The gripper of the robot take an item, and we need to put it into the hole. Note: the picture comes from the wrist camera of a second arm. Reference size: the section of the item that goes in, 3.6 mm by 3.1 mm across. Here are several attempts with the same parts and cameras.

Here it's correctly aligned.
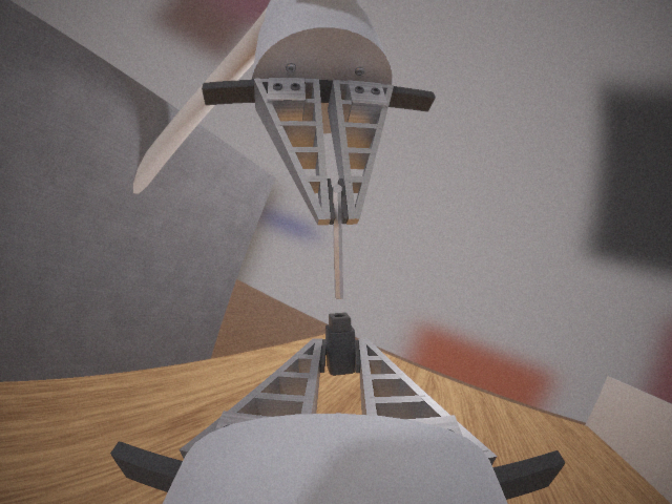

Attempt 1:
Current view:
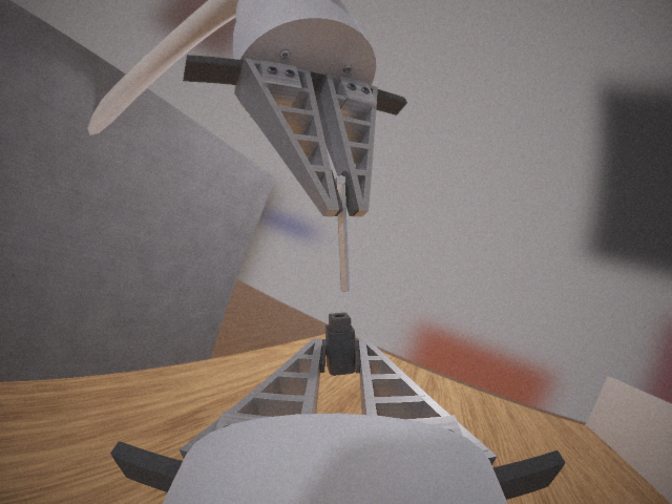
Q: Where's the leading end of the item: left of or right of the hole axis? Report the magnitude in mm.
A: 2.4 mm right
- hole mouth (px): (339, 315)
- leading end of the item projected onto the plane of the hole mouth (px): (345, 315)
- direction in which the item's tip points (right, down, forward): [0.05, 0.99, 0.13]

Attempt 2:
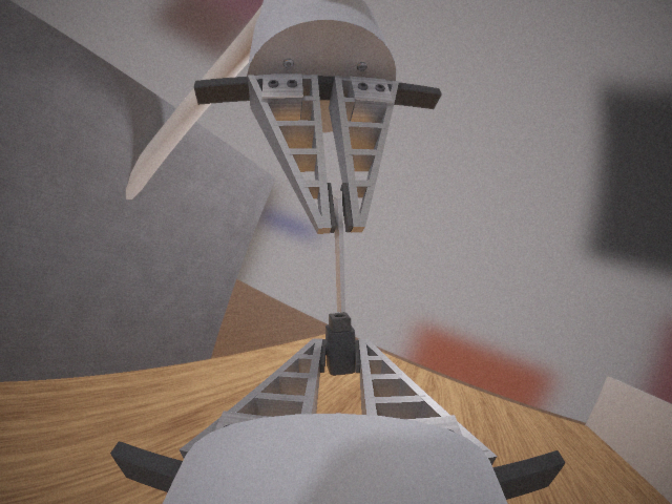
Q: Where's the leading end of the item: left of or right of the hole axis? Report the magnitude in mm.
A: 0.7 mm right
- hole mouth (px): (339, 315)
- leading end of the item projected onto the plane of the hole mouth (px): (341, 321)
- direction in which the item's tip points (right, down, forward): [0.03, 0.99, 0.10]

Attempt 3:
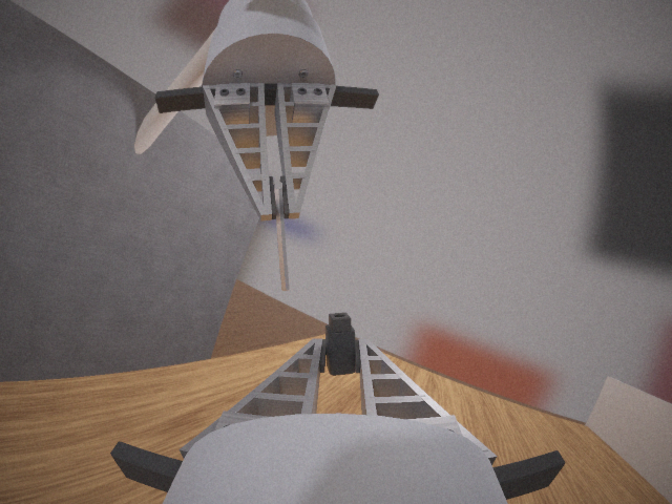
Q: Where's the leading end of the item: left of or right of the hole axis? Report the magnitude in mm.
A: 21.5 mm left
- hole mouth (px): (339, 315)
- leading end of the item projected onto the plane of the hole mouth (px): (286, 313)
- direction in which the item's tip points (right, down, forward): [0.06, 0.99, 0.08]
